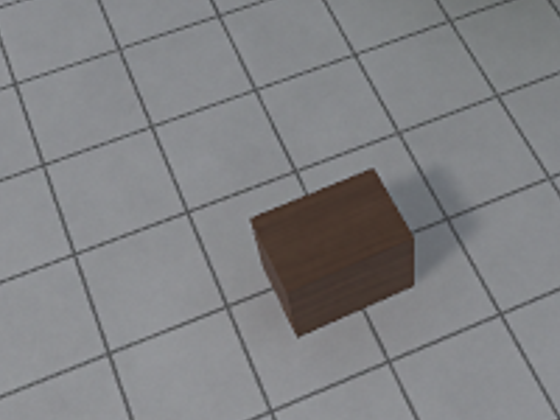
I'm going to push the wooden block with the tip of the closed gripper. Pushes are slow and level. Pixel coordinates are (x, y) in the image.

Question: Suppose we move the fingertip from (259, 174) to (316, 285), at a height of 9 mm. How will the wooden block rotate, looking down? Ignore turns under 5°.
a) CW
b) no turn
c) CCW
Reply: c
